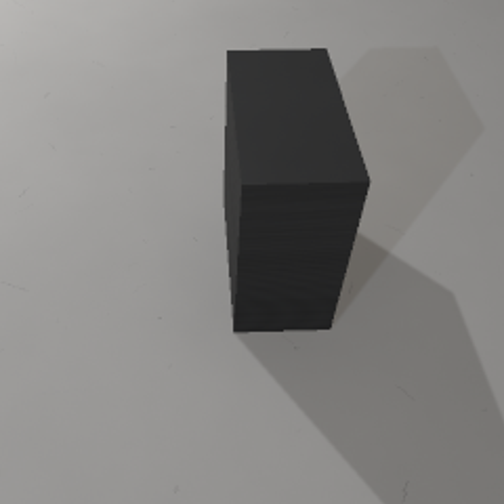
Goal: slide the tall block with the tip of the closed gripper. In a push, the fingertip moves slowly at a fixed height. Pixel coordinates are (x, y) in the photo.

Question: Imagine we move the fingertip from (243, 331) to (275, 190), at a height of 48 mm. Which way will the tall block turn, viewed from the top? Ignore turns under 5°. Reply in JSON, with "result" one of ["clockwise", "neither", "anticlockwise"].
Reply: {"result": "neither"}

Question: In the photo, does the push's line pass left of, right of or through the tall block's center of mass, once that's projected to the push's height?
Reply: Through it

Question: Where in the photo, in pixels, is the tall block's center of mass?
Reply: (279, 192)

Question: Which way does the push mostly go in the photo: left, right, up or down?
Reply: up
